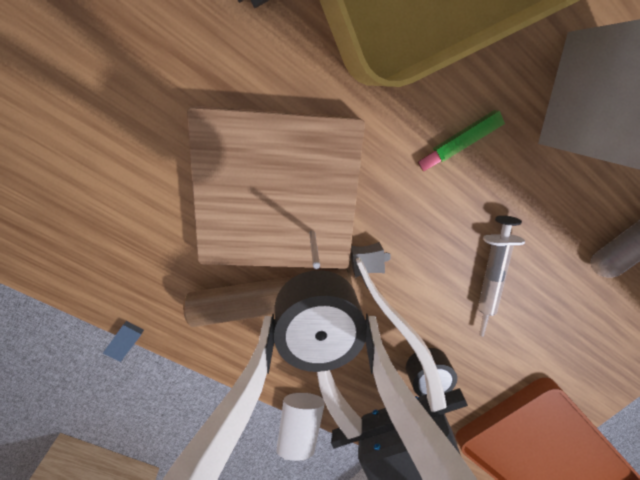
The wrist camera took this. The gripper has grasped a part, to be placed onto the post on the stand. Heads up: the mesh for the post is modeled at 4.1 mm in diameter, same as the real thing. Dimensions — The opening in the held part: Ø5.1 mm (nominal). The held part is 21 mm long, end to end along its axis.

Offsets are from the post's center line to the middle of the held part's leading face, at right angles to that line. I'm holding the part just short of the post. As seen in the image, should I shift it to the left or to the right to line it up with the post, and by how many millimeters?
To the right, 2 mm

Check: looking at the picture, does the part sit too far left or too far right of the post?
Too far left

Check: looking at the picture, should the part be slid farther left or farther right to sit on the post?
Farther right
